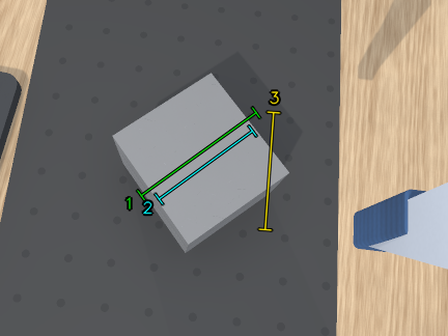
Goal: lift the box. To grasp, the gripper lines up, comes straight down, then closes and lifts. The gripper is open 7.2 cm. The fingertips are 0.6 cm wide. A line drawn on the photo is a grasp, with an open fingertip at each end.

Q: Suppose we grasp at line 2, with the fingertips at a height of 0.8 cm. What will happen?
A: A finger hits the box on the way in.
